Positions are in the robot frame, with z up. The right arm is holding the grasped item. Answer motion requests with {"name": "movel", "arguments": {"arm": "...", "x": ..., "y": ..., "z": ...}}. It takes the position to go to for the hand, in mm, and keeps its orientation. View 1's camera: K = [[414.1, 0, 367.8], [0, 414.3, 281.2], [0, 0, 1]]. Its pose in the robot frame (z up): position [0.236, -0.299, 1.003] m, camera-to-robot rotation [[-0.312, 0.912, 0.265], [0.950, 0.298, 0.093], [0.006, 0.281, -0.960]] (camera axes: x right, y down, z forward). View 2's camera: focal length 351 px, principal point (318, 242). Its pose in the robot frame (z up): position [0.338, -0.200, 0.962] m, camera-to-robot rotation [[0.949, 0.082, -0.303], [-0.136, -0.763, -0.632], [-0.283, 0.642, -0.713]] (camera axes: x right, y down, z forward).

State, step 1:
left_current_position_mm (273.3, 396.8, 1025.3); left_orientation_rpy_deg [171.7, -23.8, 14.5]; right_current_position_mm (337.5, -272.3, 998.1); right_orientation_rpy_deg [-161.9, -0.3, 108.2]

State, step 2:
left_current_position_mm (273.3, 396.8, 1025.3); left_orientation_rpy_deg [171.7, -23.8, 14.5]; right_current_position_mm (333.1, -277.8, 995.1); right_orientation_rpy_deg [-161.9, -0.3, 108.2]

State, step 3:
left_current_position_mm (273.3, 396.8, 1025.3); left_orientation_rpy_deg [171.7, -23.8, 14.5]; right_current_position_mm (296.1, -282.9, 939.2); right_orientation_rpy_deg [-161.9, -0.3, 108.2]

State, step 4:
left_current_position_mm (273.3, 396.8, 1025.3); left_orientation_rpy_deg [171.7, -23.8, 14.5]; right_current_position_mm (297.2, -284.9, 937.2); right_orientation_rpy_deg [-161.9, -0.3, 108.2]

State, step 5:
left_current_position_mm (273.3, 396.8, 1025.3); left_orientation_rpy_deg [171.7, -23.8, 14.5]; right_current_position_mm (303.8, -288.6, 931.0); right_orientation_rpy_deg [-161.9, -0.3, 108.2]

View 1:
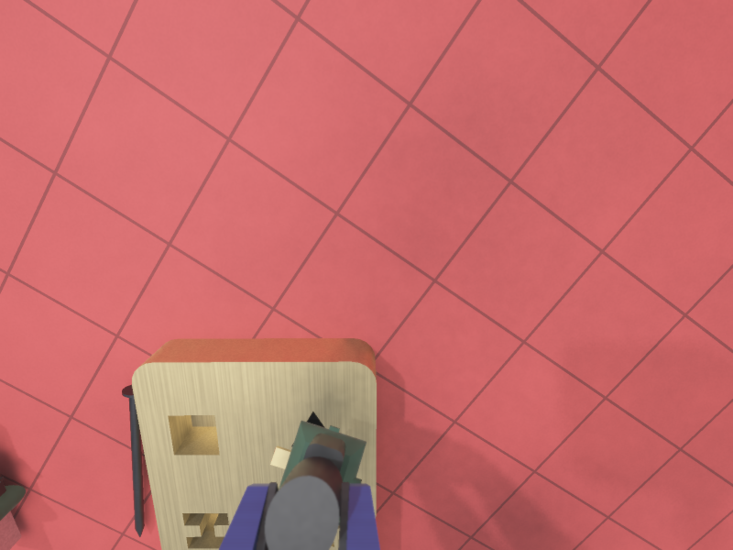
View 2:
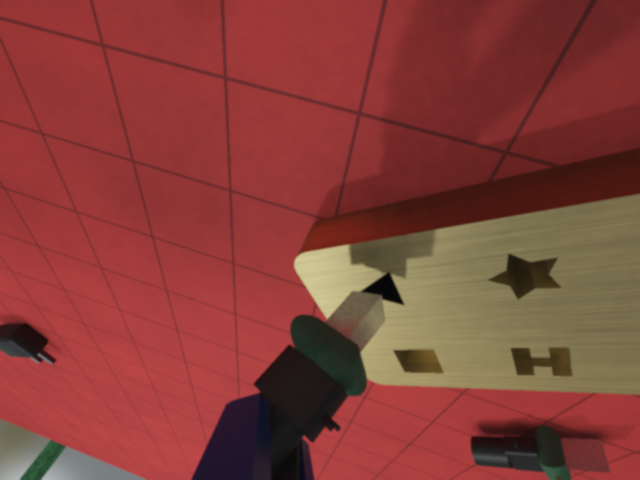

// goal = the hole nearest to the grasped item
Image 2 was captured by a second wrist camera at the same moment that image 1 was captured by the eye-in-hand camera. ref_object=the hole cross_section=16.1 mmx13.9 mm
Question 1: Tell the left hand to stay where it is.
{"name": "movel", "arguments": {"arm": "left", "x": 273.3, "y": 396.8, "z": 1025.3}}

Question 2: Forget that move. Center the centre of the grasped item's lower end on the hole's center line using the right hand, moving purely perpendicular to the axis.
{"name": "movel", "arguments": {"arm": "right", "x": 305.4, "y": -293.7, "z": 931.0}}

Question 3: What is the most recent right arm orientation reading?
[-161.9, -0.3, 108.2]
